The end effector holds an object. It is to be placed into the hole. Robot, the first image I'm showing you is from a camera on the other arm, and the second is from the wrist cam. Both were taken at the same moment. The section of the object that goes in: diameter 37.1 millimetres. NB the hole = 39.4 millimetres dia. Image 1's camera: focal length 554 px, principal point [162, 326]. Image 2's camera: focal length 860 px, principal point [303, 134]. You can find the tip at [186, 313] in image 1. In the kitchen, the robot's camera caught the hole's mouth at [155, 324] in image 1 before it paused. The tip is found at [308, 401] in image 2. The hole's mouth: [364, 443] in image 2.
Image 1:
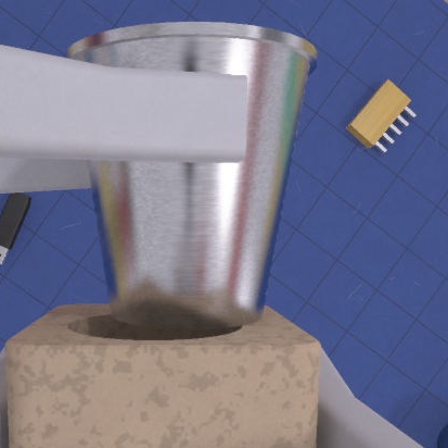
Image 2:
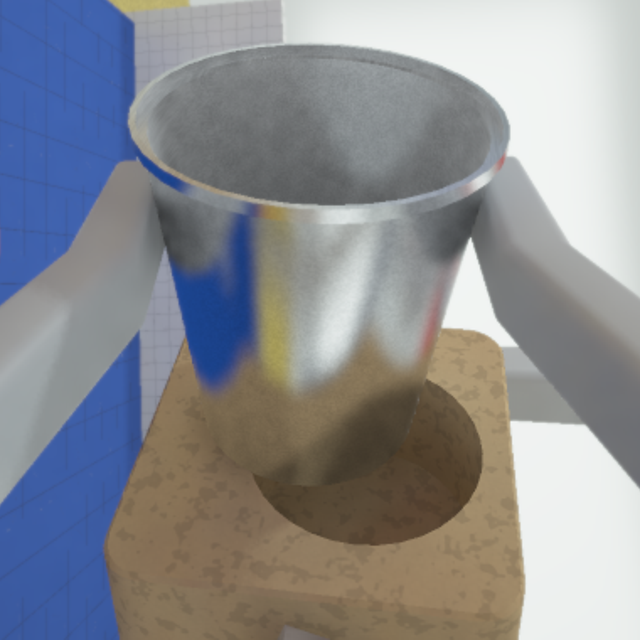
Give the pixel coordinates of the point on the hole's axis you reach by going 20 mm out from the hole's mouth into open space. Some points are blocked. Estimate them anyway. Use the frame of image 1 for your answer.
[154, 235]
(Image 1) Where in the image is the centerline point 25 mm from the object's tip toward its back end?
[187, 209]
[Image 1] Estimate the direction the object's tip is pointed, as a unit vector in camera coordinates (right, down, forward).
[-0.01, 0.98, 0.21]
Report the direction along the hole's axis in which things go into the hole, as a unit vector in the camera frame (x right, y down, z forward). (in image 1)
[0.00, 0.99, 0.16]
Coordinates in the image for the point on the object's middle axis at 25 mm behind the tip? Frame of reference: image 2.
[312, 287]
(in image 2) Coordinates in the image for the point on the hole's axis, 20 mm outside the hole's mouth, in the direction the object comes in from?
[365, 351]
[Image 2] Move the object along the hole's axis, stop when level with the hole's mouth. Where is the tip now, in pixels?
[308, 405]
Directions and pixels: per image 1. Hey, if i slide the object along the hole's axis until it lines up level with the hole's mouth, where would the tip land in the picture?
[186, 317]
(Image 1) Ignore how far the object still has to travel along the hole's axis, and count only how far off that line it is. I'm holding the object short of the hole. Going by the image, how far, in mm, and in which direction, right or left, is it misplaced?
7 mm, right
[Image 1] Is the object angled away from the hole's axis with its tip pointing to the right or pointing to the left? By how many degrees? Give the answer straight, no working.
0.3 degrees left
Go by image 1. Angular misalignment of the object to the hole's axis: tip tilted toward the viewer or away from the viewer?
Away
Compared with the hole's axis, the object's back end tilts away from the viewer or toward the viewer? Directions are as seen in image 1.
Toward
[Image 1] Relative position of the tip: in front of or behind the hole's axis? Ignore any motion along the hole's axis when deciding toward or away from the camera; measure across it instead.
Behind
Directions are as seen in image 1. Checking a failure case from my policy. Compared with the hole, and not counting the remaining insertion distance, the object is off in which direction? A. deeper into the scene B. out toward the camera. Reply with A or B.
A
